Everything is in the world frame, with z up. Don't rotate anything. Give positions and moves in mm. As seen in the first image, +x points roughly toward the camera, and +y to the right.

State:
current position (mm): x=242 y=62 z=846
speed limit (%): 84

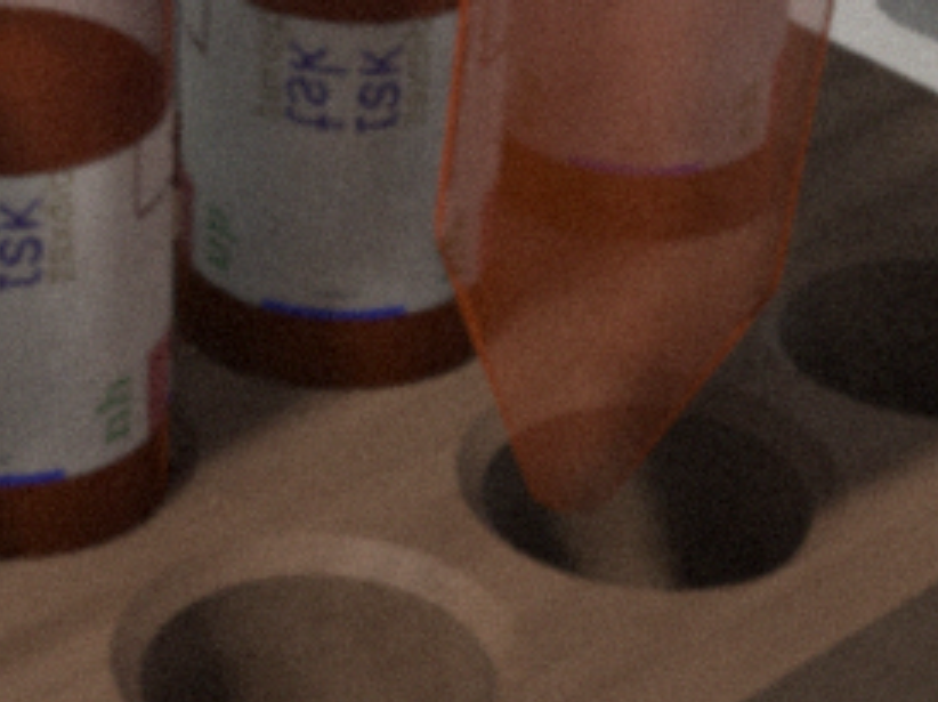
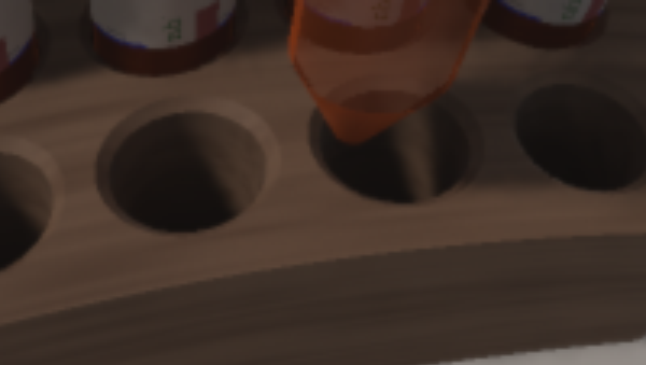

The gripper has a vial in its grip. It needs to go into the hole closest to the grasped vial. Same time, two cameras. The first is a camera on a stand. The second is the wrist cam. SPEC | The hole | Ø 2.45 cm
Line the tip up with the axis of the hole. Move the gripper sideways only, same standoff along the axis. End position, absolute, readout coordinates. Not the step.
x=237 y=68 z=846
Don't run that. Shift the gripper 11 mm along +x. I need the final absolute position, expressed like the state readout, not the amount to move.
x=253 y=62 z=846
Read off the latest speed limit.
84%
